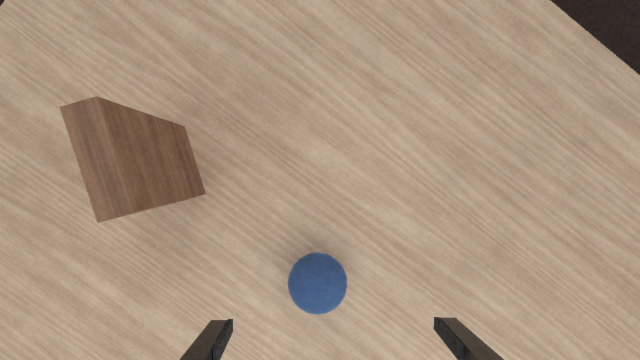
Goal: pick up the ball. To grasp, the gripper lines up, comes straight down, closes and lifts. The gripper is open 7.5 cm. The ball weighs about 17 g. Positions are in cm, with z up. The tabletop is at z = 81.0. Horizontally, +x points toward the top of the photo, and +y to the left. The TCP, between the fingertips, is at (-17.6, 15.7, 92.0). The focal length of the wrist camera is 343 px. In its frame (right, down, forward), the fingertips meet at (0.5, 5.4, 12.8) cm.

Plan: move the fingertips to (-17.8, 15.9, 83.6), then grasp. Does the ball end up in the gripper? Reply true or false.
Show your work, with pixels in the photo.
Open fingertips: (260, 266) and (381, 266)
Their height above the table: 2.6 cm
Way in: clear.
The fingers overlap it by 0.8 cm from their tips.
They meet a corner or a slope.
That's too steep for friction to hold.
Answer: false

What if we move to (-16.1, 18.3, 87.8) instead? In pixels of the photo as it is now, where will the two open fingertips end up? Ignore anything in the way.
(197, 257) and (351, 256)

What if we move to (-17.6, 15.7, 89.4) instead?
(245, 299) and (412, 297)

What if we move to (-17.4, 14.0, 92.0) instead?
(279, 318) and (477, 316)

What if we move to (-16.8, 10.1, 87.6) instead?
(363, 266) and (510, 266)

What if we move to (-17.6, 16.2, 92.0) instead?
(220, 325) and (420, 322)

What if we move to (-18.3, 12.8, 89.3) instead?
(312, 312) and (475, 310)

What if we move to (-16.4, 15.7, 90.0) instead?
(243, 275) and (417, 274)
